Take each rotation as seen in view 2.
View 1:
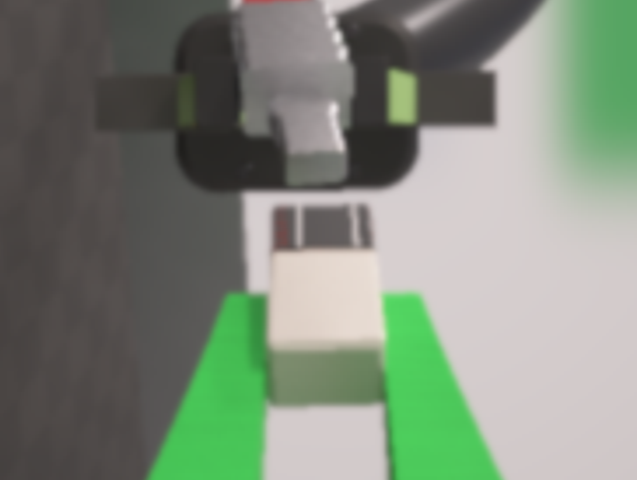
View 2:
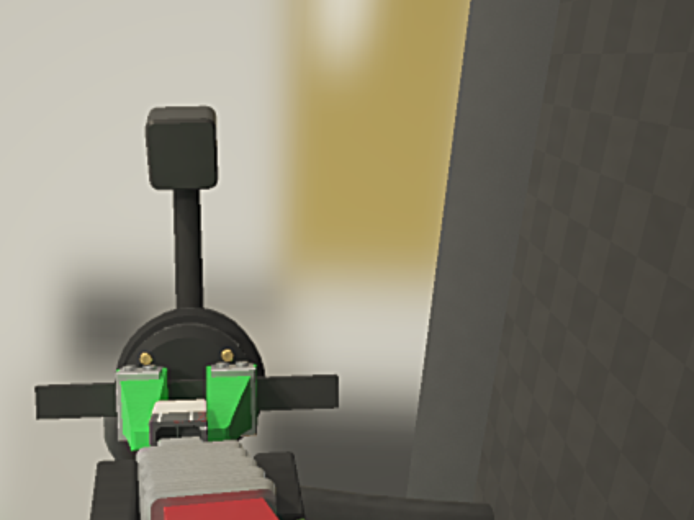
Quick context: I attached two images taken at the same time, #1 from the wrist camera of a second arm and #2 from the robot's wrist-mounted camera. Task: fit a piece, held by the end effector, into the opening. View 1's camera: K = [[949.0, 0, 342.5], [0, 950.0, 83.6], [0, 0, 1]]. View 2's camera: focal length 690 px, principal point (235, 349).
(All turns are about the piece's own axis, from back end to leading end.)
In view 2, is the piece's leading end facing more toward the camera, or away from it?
away
